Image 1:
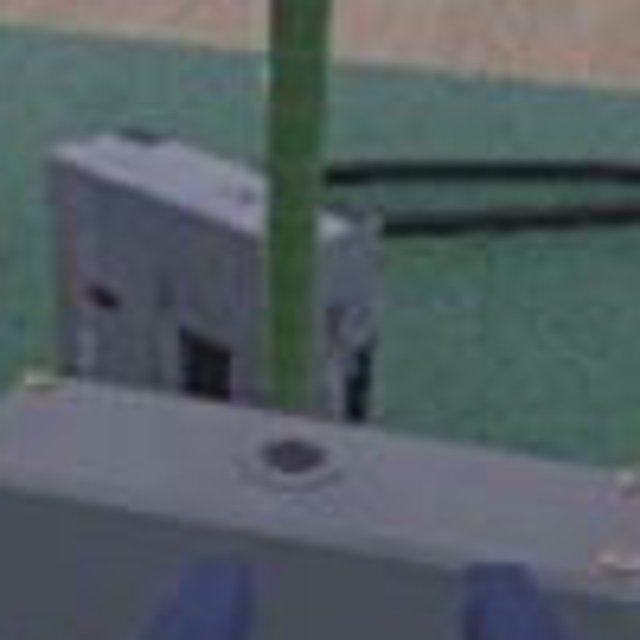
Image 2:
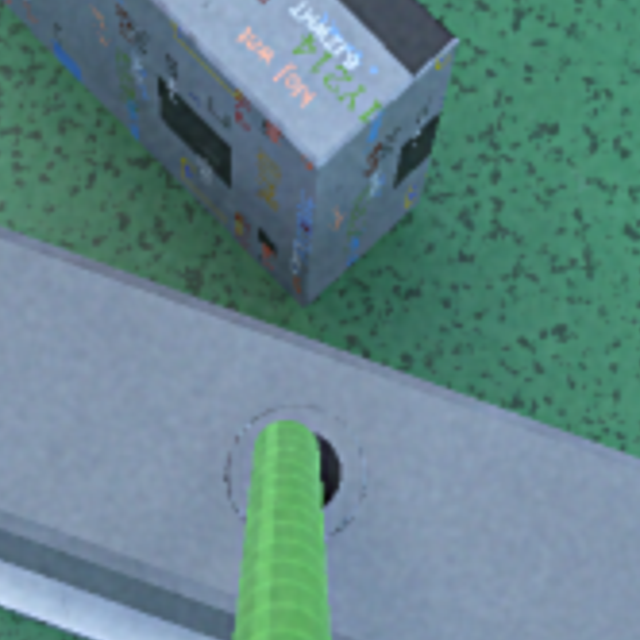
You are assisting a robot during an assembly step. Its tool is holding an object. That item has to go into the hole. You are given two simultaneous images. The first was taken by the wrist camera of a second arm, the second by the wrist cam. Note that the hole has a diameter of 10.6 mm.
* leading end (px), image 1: (285, 388)
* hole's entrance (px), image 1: (292, 456)
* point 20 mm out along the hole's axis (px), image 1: (296, 339)
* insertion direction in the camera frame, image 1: [-0.06, 0.85, 0.53]
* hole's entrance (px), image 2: (296, 472)
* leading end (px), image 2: (286, 452)
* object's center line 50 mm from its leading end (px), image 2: (284, 535)
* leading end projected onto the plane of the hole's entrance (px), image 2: (284, 472)
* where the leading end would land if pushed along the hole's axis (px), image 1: (282, 456)
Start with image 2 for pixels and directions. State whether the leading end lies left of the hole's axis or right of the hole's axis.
left
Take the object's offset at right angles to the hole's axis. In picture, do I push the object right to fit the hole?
Yes
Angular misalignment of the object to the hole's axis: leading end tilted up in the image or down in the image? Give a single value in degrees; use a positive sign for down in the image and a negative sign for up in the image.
-21
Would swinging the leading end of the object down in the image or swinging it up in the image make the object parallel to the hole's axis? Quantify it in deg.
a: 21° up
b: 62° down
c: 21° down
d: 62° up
c
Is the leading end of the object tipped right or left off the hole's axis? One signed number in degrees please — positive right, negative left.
1
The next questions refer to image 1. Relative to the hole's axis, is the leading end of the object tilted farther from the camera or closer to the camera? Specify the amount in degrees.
farther, 21°
